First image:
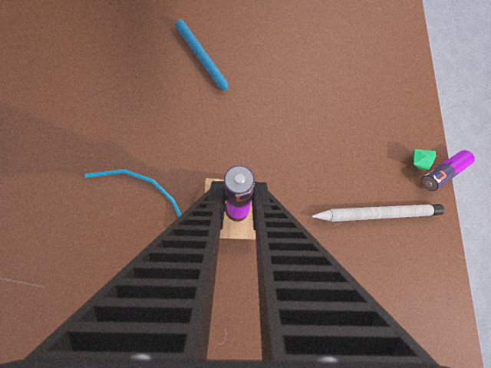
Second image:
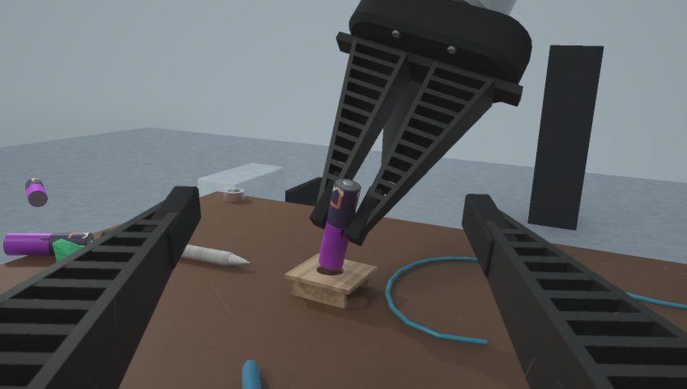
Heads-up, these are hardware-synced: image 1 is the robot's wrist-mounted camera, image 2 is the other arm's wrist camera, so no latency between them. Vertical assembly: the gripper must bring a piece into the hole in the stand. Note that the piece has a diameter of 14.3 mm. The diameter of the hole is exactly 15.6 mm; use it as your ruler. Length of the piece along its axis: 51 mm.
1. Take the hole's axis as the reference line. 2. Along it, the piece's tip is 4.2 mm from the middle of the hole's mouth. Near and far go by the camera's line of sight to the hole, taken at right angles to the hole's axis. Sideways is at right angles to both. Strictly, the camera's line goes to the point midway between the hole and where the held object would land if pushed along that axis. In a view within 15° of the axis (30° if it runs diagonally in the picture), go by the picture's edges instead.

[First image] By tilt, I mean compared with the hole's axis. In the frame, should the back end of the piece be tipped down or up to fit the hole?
down

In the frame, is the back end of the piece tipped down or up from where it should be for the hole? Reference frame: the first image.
up

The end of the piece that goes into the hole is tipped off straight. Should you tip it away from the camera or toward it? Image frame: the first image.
toward

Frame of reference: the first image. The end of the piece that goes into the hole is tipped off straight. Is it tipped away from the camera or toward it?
away

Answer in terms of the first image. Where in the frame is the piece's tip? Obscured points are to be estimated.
(238, 207)

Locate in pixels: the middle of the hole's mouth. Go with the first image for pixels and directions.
(236, 208)

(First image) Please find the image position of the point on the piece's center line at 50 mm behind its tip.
(239, 179)

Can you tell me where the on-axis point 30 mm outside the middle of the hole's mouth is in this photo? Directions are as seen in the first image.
(250, 201)

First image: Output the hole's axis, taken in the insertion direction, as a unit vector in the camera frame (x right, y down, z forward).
[-0.26, 0.21, 0.94]

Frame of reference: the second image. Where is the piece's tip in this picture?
(330, 262)

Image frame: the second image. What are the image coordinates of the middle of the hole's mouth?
(330, 269)

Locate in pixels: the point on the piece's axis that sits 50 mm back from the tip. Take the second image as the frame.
(347, 184)

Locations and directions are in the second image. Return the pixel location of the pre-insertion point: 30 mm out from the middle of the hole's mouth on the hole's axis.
(332, 218)

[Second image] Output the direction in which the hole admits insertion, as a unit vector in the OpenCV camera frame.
[-0.03, 0.97, 0.25]

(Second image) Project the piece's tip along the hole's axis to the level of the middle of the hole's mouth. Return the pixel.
(330, 269)

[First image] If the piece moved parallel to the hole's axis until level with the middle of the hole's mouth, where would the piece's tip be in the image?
(236, 208)

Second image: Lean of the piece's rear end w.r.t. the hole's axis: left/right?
Right

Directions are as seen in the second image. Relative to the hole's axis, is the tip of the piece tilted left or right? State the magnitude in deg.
Left, 9 degrees
